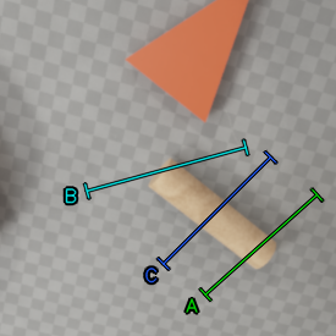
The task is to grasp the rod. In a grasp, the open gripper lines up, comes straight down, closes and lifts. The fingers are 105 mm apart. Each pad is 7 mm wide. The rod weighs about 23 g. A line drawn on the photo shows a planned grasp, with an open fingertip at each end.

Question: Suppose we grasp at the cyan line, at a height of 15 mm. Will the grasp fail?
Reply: Yes
